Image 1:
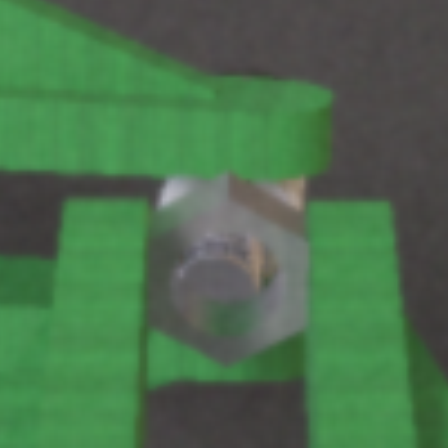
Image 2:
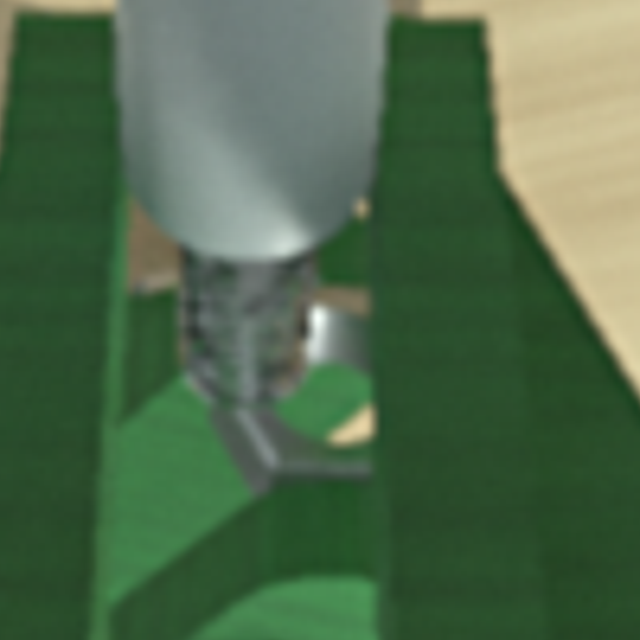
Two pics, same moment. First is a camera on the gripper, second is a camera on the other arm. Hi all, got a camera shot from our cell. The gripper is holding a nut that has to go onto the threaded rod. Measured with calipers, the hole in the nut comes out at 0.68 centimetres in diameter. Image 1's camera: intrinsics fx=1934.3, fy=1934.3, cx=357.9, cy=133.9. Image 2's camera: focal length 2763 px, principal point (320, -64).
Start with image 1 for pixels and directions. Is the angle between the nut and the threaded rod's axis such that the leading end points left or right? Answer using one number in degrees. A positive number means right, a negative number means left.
-4

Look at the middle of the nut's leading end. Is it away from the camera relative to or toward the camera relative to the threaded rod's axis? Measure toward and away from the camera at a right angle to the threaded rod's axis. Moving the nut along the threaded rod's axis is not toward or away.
toward

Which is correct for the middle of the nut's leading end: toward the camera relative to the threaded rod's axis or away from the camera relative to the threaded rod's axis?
toward

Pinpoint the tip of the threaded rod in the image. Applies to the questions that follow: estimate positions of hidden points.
(215, 296)

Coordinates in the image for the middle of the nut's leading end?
(228, 251)

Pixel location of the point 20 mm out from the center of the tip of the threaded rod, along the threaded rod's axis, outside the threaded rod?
(192, 424)

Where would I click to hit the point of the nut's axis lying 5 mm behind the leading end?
(228, 284)

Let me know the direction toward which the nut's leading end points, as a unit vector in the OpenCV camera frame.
[-0.06, -0.33, 0.94]

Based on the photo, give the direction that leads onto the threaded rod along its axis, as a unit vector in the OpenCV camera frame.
[-0.01, -0.27, 0.96]

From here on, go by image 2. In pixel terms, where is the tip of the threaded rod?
(246, 357)

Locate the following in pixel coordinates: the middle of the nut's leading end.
(334, 374)

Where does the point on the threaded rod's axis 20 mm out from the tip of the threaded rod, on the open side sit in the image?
(243, 565)

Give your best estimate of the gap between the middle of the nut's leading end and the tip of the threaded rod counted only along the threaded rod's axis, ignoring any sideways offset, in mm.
3

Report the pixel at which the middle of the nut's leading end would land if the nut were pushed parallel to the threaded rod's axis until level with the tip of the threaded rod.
(336, 340)

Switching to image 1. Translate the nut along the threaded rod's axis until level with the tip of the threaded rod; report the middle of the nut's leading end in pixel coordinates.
(230, 237)

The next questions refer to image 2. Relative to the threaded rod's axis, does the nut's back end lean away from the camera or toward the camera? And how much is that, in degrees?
3 degrees away

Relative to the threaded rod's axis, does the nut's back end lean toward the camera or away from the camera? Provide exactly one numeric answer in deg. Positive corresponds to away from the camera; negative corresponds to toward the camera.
+3
